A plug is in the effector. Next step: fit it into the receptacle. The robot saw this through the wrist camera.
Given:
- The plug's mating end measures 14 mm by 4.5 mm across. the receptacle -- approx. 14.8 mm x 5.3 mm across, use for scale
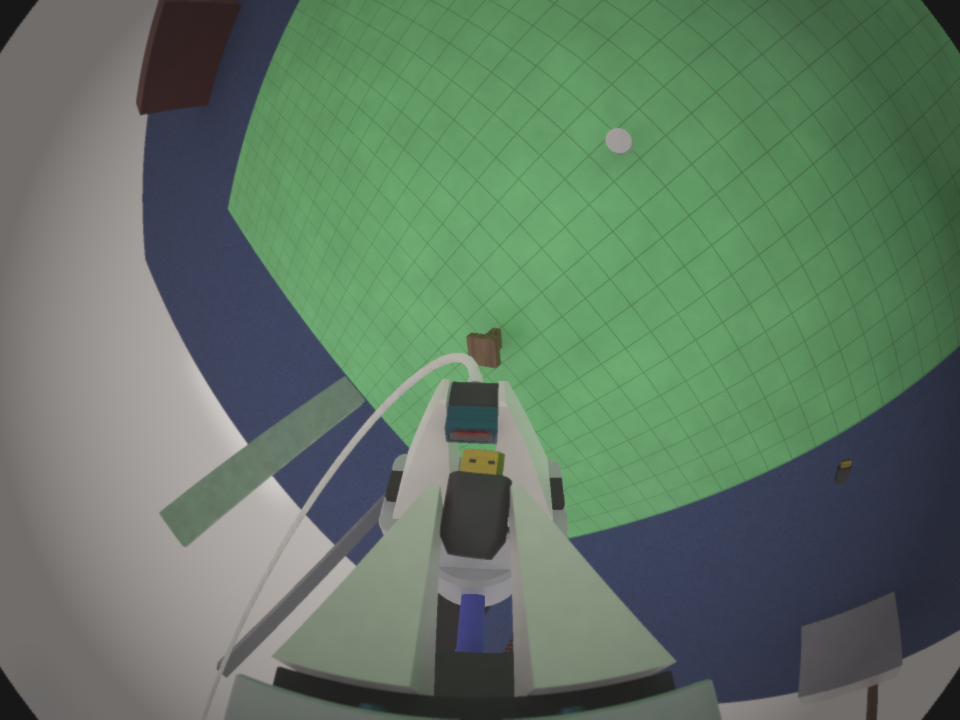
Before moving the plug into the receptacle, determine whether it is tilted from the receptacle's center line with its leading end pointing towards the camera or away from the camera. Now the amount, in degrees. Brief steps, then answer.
If it were straight, the plug would be seen about 53° from end-on
It's seen about 68° from end-on
Its tail end leans 68 - 53 = 15° away from the camera, so its leading end points towards the camera
Answer: 15° towards
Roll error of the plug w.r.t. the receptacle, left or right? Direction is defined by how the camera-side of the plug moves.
Left
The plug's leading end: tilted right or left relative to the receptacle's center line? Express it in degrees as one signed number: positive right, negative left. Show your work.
Leading end at (484, 452)
30 mm back along its center line: (471, 540)
If it were straight, that would be at (479, 534)
The difference has a component of 6.9 px left
At about 3.43 px/mm, that's 6.9 / 3.43 = 2.0 mm
Its tail end leans asin(2.0 / 30) = 4° that way, so its leading end points right
Answer: 4
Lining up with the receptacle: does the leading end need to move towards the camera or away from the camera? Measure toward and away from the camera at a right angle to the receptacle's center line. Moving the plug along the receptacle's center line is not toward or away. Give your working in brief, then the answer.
Leading end at (484, 452), receptacle at (471, 435)
Gap along the axis ≈ 5.9 mm
Pushed straight in, it lands at (484, 438)
Its miss has a component of 1.8 px away from the camera
Scale that way ≈ 1.83 px/mm
Offset = 1.8 / 1.83 = 1.0 mm
Answer: Towards
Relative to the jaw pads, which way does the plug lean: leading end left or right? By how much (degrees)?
7° right
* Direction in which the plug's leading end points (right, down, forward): [0.13, -0.80, 0.59]
